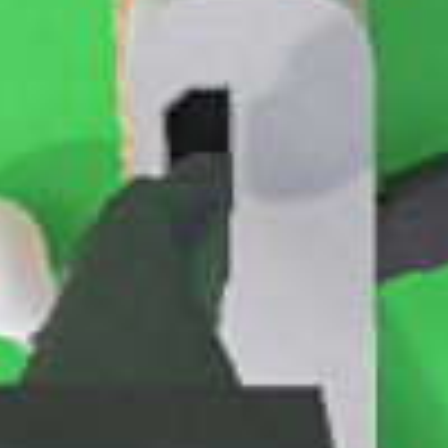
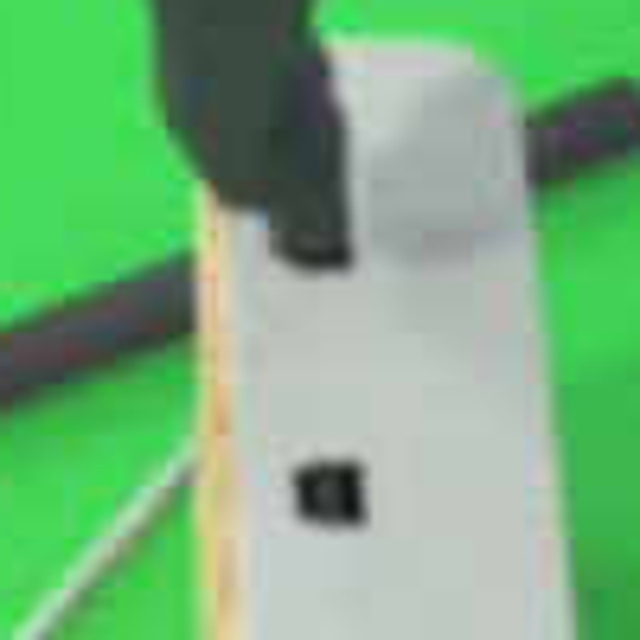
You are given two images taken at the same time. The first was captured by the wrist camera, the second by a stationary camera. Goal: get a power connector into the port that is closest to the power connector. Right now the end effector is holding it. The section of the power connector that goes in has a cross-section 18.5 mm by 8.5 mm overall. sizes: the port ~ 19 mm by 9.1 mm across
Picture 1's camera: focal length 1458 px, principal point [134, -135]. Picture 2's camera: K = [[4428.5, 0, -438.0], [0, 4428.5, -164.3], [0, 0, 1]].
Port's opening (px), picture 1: [199, 151]
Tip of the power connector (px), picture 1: [201, 212]
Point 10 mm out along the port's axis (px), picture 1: [202, 184]
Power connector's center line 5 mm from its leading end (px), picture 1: [189, 230]
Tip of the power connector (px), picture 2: [312, 187]
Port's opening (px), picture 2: [310, 205]
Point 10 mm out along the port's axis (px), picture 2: [313, 155]
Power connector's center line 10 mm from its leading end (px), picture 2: [281, 140]
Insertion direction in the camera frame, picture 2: [0.10, 0.63, 0.77]
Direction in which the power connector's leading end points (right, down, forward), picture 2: [0.46, 0.59, 0.66]
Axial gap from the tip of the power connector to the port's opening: 1.0 cm
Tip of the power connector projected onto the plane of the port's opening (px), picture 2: [310, 236]
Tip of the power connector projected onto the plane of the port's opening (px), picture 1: [198, 179]
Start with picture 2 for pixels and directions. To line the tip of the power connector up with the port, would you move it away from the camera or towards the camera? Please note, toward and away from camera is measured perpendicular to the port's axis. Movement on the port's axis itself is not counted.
Away
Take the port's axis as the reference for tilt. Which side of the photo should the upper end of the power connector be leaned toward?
The right.
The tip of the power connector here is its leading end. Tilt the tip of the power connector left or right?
Left
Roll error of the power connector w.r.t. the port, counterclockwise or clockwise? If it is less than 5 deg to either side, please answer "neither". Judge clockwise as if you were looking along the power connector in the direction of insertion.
neither
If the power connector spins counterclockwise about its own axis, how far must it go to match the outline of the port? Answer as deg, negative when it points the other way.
3
